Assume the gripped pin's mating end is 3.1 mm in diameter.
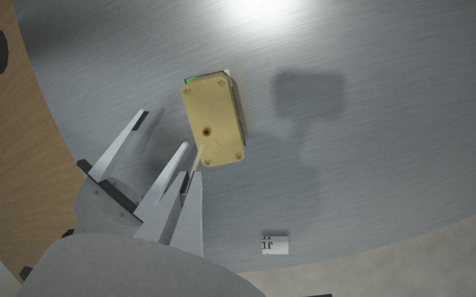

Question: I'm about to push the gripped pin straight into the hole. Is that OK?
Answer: Yes. It's lined up and straight, so push it straight in.

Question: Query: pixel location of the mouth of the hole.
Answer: (206, 132)

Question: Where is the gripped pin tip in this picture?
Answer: (202, 144)

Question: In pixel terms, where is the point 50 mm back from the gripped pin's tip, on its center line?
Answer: (192, 174)

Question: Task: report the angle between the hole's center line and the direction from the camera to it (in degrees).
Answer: 21.2°

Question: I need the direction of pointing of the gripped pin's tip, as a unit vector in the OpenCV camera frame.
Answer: [0.00, -0.40, 0.92]

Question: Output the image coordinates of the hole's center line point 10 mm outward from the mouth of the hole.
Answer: (205, 136)

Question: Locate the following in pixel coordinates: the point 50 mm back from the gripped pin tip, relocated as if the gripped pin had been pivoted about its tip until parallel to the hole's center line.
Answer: (192, 175)

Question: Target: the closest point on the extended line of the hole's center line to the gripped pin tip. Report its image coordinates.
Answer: (202, 144)

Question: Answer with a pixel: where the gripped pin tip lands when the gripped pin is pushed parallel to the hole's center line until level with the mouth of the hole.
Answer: (206, 132)
